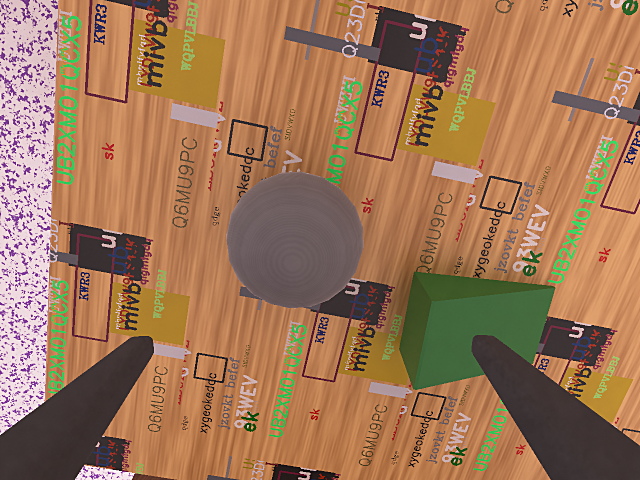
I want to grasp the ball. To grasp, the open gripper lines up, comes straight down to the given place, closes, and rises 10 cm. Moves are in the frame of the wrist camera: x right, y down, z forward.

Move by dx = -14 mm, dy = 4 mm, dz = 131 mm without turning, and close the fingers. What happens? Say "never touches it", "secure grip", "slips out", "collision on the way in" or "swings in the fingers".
slips out

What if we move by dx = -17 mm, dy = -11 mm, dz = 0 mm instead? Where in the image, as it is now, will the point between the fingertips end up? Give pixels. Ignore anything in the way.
[239, 297]

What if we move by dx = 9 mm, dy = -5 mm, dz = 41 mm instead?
[342, 298]

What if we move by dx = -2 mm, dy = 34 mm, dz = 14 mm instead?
[307, 461]

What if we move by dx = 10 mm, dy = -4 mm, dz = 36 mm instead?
[346, 303]
